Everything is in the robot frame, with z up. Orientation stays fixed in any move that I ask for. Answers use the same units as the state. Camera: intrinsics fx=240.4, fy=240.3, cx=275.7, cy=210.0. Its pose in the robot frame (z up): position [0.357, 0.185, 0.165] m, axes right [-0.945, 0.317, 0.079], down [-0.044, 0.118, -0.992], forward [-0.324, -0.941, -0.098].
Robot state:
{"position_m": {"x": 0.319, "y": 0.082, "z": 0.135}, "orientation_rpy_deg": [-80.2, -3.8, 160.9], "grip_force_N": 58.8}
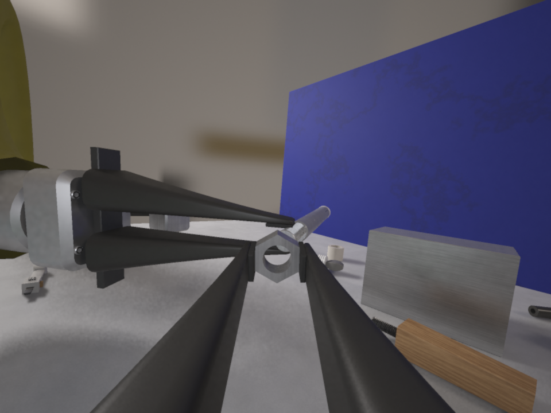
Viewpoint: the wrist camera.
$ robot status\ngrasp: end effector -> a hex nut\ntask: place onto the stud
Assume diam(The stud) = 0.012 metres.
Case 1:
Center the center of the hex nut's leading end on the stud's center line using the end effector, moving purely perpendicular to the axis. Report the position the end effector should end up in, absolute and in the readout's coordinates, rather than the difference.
{"x": 0.319, "y": 0.082, "z": 0.138}
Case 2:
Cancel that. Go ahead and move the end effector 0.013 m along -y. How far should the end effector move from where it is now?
{"x": 0.000, "y": -0.013, "z": 0.000}
